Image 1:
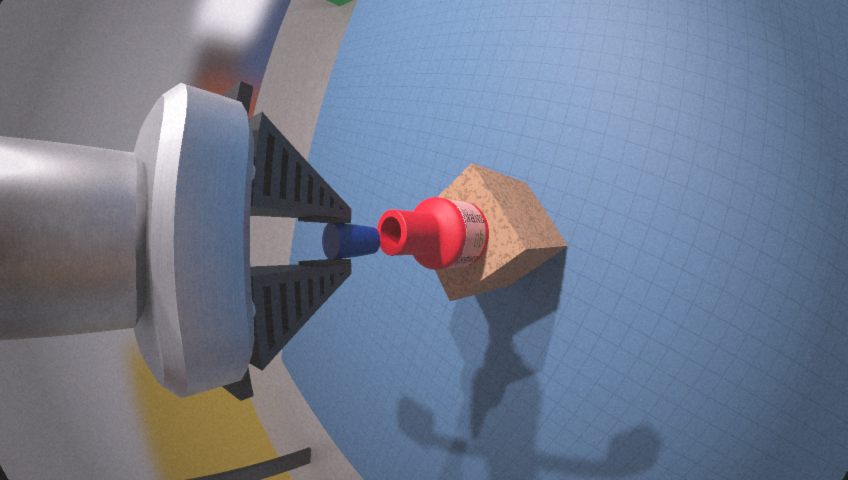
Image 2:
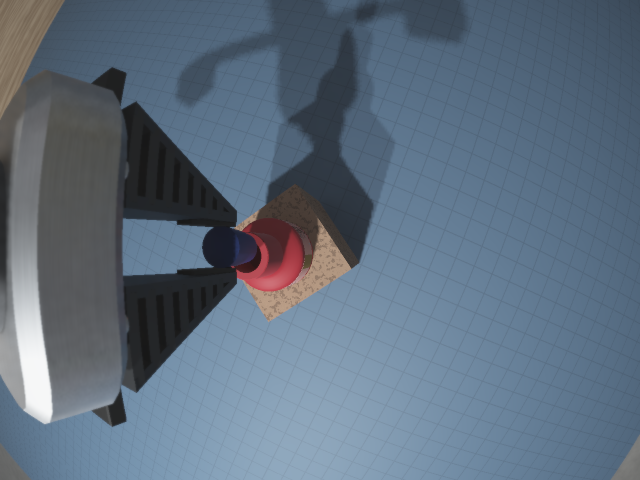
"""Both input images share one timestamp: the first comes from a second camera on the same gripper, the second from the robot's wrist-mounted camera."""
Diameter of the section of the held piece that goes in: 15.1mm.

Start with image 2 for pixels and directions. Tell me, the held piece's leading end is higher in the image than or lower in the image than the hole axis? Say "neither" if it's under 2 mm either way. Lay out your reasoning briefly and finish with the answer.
Tip at (243, 247), hole at (245, 256)
Gap along the axis ≈ 9.0 mm
Pushed straight in, it lands at (251, 247)
Its miss has a component of 8.0 px up in the image
Scale that way ≈ 2.15 px/mm
Offset = 8.0 / 2.15 = 3.7 mm
Answer: higher

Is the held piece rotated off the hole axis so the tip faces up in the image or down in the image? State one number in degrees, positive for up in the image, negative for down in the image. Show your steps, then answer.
Tip at (243, 247)
20 mm back along its center line: (223, 247)
If it were straight, that would be at (223, 248)
The difference has a component of 0.8 px up in the image
At about 2.61 px/mm, that's 0.8 / 2.61 = 0.3 mm
Its back end leans asin(0.3 / 20) = 1° that way, so its tip points down in the image
Answer: -1

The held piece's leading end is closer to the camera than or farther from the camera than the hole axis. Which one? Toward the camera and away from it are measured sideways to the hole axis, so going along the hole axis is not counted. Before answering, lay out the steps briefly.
Image 2: tip at (243, 247), hole at (245, 256)
Image 1: tip at (372, 240), hole at (390, 232)
Let g be the gap along the axis, d the offset away from image 2's camera, and s the offset downward in image 2
s ≈ -3.7 mm
In image 2 it looks 0.6 mm out along the axis: 0.39 g + 0.92 d + 0.03 s = 0.6
In image 1 it looks 8.6 mm out along the axis: 0.76 g - 0.64 d + 0.04 s = 8.6
Solving: g = 9.0 mm, d = -3.0 mm
Answer: closer
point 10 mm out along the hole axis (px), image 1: (374, 232)
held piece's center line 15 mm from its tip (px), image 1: (345, 241)
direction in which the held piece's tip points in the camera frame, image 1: [0.68, -0.01, 0.73]
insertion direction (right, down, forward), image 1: [0.68, 0.01, 0.73]
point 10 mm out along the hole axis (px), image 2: (236, 256)
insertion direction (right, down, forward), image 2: [0.17, 0.02, 0.98]
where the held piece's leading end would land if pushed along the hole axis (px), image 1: (386, 240)
